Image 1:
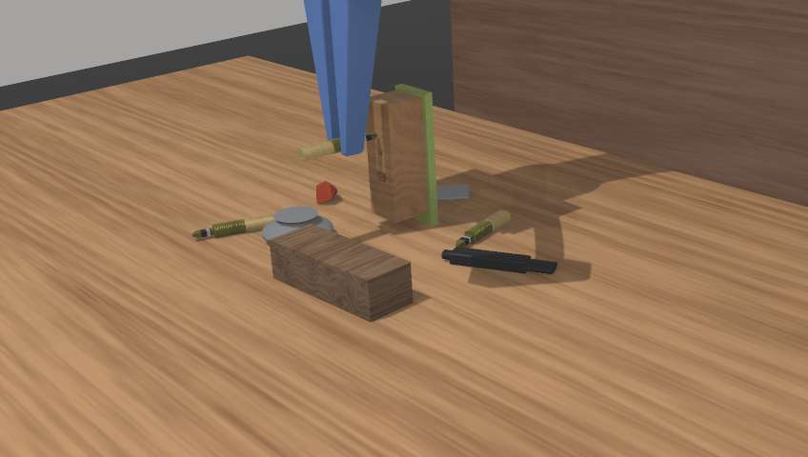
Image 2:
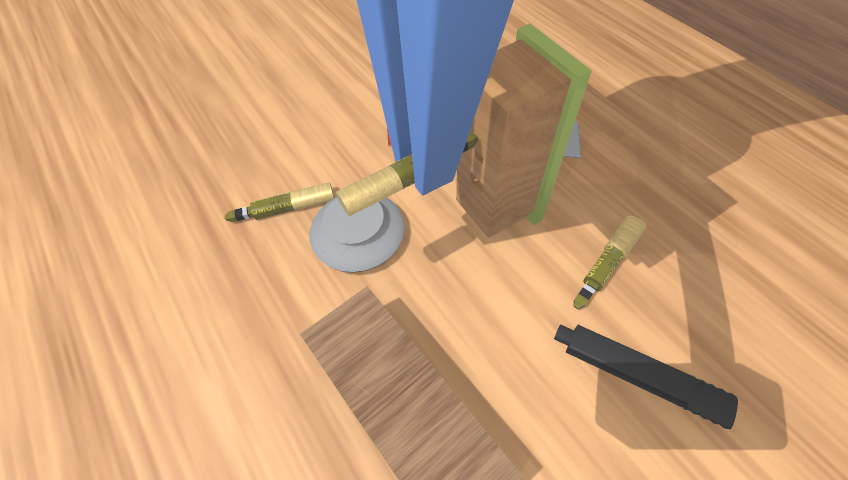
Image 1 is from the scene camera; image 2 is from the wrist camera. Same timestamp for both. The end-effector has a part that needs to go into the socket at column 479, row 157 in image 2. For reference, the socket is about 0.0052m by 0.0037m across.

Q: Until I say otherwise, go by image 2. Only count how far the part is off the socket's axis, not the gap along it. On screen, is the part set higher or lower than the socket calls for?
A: higher
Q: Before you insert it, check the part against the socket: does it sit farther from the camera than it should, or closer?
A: Closer
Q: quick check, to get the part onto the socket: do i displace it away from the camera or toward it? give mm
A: away from the camera, 8.6 mm
